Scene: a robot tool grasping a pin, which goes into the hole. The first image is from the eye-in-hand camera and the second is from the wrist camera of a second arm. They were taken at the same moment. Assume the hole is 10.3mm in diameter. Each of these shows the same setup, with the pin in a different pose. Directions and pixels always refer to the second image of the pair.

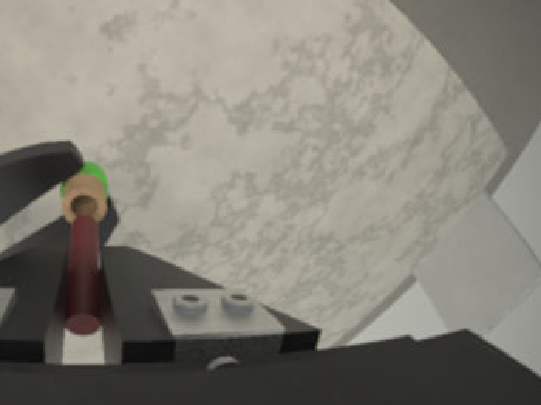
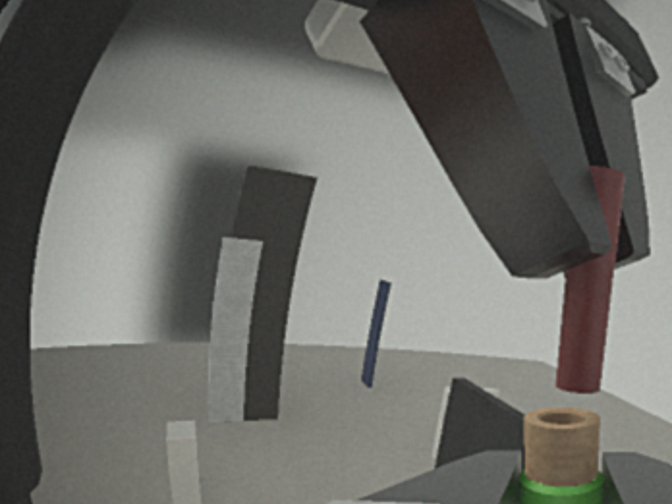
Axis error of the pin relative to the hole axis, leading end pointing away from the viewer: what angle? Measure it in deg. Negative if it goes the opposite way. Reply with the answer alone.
+3
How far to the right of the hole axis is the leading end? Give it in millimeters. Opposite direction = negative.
+3.2
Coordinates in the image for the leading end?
(577, 387)
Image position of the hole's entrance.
(562, 416)
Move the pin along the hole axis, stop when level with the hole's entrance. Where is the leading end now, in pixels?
(577, 419)
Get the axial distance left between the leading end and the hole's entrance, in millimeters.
7.2 mm

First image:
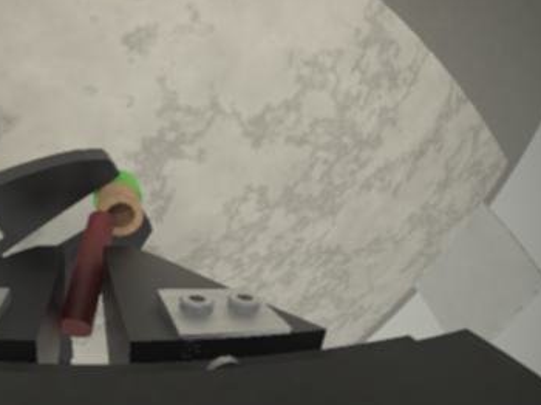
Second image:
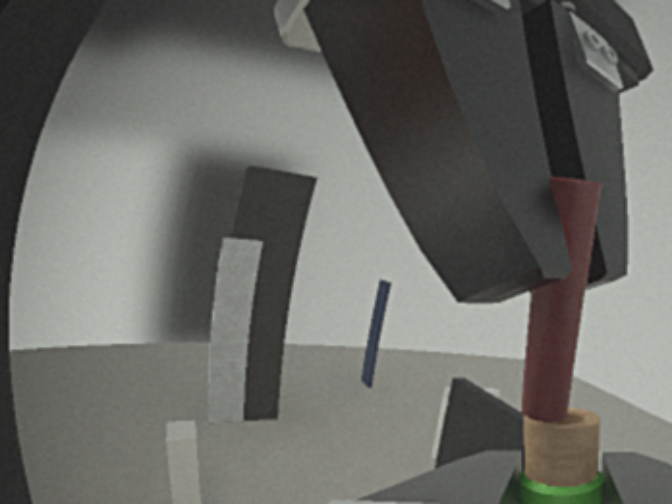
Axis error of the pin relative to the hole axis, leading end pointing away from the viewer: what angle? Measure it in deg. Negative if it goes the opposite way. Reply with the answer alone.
+17
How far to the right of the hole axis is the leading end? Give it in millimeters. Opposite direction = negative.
-3.8
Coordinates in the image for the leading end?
(544, 409)
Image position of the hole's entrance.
(562, 416)
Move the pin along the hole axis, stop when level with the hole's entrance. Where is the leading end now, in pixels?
(544, 425)
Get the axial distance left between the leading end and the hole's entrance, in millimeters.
3.4 mm

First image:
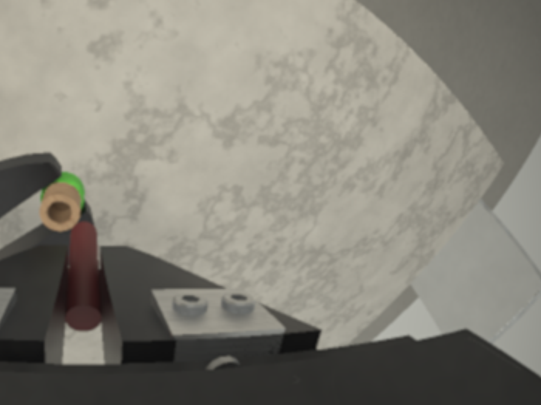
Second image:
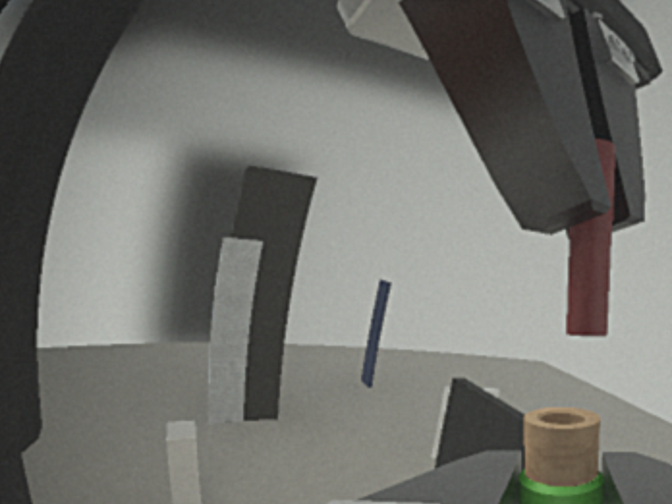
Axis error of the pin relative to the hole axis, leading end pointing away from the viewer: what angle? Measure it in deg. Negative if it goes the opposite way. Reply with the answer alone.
-1
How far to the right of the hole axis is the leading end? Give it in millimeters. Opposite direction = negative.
+5.0
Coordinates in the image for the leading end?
(586, 334)
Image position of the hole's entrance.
(562, 416)
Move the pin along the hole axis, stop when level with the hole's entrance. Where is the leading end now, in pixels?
(584, 406)
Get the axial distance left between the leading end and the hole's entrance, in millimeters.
17.3 mm
